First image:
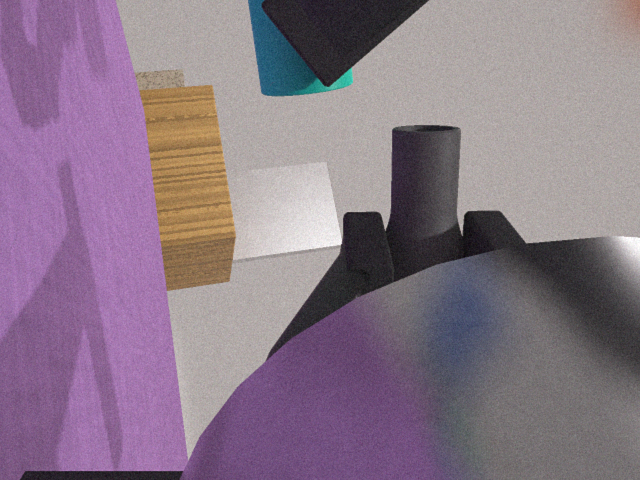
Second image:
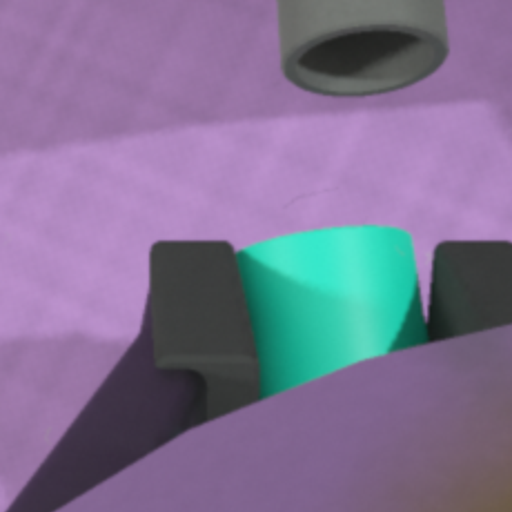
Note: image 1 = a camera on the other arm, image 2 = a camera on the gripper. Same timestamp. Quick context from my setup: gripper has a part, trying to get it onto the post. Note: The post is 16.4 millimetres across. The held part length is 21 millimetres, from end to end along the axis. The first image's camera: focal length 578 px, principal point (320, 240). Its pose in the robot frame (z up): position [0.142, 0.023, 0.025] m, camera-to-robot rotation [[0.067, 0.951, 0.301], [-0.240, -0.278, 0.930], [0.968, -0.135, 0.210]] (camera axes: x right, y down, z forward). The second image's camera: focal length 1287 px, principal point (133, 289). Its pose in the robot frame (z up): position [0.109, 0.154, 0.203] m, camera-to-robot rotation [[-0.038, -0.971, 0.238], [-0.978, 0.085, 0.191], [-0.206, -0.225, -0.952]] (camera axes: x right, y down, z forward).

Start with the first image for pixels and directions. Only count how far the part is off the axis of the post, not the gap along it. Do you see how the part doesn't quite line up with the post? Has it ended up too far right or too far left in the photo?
It's ended up too far left.
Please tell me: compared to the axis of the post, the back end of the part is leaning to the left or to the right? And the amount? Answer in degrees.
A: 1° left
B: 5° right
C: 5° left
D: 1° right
C
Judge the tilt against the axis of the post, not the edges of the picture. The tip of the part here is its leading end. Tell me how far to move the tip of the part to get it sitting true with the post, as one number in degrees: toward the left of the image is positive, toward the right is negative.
5°
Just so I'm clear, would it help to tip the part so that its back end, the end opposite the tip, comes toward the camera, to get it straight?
No
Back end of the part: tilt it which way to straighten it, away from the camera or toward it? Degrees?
Away from the camera, 6°
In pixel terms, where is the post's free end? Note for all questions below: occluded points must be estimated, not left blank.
(426, 128)
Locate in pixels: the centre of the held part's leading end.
(307, 88)
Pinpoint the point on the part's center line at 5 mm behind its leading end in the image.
(304, 66)
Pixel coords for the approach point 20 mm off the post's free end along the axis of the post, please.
(429, 40)
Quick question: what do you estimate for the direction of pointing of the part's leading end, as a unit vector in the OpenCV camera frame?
[0.11, 0.92, 0.37]
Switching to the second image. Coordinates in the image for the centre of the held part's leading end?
(317, 249)
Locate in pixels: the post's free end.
(364, 62)
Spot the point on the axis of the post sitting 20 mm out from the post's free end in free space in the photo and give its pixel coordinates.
(381, 255)
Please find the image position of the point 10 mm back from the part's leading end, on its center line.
(329, 332)
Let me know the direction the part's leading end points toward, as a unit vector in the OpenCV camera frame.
[-0.11, -0.97, 0.19]
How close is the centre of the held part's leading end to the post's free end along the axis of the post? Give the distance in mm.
9.9 mm
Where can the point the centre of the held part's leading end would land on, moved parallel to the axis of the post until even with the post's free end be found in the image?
(311, 171)
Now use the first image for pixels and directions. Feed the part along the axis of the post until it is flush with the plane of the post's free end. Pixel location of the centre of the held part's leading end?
(308, 130)
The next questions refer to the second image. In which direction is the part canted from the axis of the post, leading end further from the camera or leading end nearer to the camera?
Nearer
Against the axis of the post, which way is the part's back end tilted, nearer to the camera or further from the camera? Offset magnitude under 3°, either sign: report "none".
Further
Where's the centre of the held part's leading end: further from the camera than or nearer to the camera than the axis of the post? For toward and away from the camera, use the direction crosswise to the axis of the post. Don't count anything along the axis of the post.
Further
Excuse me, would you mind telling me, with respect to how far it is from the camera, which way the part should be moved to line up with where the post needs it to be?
Nearer the camera
